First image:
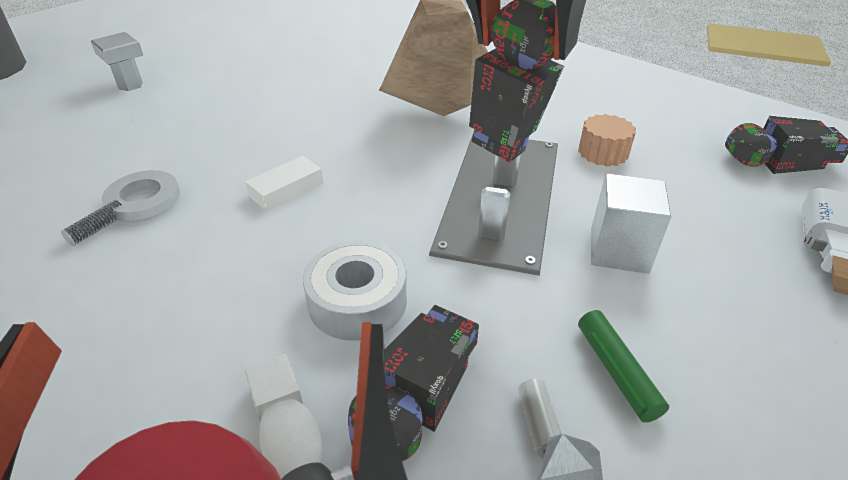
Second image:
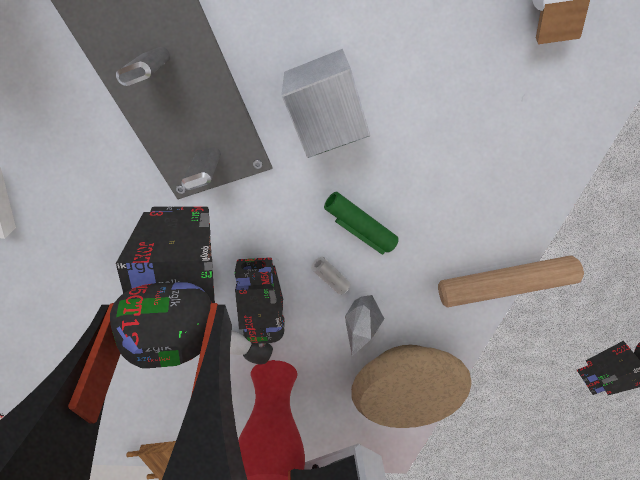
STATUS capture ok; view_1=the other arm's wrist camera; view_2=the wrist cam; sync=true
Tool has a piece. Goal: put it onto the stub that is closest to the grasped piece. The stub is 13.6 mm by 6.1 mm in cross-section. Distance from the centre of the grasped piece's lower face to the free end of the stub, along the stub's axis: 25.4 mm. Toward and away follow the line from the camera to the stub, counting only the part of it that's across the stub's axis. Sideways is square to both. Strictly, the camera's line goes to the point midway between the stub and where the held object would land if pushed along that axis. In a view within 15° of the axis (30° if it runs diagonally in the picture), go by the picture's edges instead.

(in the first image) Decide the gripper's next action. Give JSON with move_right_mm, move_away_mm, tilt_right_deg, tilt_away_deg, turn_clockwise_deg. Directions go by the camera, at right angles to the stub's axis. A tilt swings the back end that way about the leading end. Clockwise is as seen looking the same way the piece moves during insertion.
{"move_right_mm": 1.4, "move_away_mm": 2.3, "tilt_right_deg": -7, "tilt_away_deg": 3, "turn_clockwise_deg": -24}
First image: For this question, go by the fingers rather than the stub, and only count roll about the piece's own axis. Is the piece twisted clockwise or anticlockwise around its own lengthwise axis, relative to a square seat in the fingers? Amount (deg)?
clockwise, 6°
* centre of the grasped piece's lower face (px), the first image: (498, 146)
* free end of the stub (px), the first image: (496, 190)
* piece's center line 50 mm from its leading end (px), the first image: (527, 38)
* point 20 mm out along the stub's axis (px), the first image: (500, 154)
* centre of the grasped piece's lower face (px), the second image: (181, 220)
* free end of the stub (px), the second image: (195, 182)
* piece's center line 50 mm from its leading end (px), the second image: (165, 316)
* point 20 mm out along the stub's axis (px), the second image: (184, 207)
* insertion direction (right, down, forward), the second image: [-0.04, -0.59, 0.80]
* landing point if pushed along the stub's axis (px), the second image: (195, 188)
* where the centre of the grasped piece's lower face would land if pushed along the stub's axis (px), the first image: (493, 192)
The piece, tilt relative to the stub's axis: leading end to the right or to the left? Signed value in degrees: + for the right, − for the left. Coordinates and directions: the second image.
-7
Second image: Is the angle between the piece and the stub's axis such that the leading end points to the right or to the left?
left
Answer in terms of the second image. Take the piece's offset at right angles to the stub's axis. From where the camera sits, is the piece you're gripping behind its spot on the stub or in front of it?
Behind
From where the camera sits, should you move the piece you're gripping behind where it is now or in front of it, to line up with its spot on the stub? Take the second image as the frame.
In front
